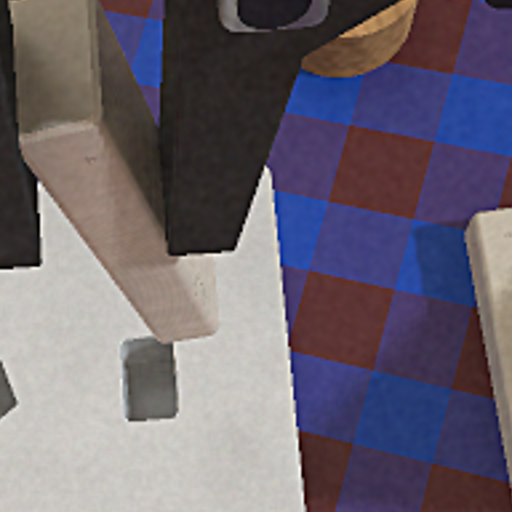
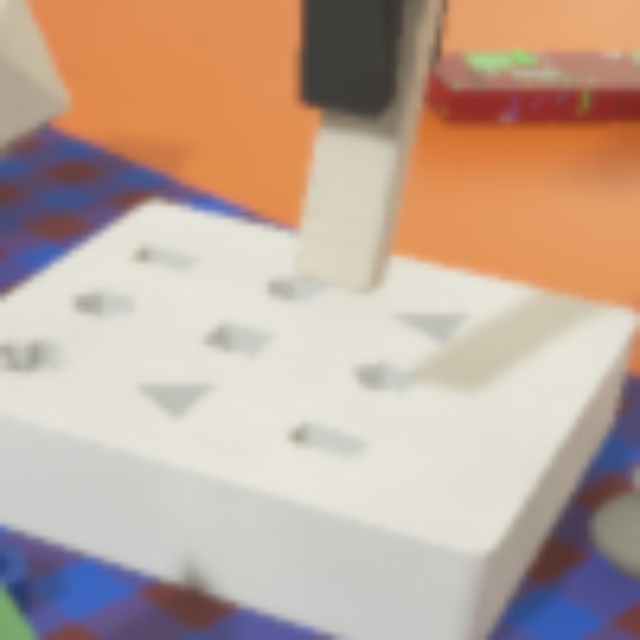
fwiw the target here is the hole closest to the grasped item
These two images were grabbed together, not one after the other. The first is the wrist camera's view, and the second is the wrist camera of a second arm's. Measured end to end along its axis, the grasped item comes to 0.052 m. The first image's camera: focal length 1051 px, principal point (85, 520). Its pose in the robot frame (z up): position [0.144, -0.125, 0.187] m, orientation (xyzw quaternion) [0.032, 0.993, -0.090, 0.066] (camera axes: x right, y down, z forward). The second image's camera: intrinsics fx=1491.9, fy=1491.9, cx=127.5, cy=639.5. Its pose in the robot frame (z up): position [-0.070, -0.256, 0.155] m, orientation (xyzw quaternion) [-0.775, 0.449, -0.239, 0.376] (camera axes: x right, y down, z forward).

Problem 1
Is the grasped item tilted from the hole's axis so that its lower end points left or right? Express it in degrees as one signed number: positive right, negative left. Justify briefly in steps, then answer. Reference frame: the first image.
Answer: Lower end at (184, 291)
50 mm back along its center line: (57, 75)
If it were straight, that would be at (158, 59)
The difference has a component of 102.1 px left
At about 11.92 px/mm, that's 102.1 / 11.92 = 8.6 mm
Its top leans asin(8.6 / 50) = 10° that way, so its lower end points right
So: 10
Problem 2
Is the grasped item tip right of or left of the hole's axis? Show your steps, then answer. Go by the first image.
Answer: Lower end at (184, 291), hole at (148, 378)
Gap along the axis ≈ 32.6 mm
Pushed straight in, it lands at (194, 370)
Its miss has a component of 46.1 px right
Scale that way ≈ 6.26 px/mm
Offset = 46.1 / 6.26 = 7.4 mm
So: Right
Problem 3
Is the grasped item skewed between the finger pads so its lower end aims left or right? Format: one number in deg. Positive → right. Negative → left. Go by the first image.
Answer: 15
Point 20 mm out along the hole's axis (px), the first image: (137, 335)
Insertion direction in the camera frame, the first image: [0.14, 0.18, 0.97]
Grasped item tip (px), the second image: (338, 281)
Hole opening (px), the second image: (329, 439)
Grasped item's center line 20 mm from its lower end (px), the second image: (362, 154)
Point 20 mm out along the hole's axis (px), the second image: (342, 335)
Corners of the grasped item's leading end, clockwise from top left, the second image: (294, 276), (310, 268), (381, 286), (366, 294)
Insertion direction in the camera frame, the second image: [-0.03, 0.80, 0.60]
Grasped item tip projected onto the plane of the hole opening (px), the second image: (316, 457)
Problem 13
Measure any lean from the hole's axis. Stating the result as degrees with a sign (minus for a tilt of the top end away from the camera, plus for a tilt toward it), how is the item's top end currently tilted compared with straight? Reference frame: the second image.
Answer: -9°
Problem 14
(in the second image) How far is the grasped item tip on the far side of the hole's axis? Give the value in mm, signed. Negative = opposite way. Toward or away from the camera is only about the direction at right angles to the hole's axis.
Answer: -7.1
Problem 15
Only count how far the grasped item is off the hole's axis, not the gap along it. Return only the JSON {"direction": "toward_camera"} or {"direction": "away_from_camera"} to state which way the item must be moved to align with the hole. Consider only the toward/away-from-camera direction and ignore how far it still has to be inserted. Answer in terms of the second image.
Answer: {"direction": "away_from_camera"}
